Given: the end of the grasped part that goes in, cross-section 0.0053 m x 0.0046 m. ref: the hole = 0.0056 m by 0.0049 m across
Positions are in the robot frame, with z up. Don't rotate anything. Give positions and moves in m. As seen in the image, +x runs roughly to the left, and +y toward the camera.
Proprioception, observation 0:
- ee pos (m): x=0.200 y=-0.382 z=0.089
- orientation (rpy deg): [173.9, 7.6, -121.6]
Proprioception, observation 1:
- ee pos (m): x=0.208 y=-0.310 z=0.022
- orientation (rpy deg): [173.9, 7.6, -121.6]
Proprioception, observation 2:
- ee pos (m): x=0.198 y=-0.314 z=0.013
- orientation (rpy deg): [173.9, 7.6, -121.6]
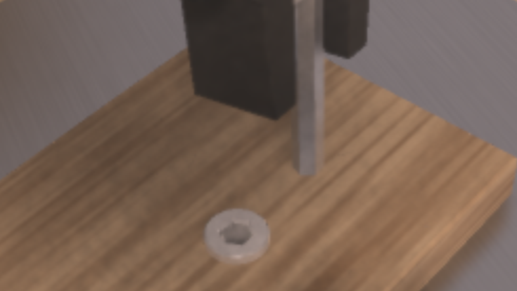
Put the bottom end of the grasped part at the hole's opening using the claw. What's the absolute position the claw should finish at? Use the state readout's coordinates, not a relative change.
x=0.210 y=-0.311 z=0.000

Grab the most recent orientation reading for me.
[173.9, 7.6, -121.6]

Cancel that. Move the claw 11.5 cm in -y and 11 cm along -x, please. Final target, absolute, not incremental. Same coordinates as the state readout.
x=0.088 y=-0.429 z=0.013
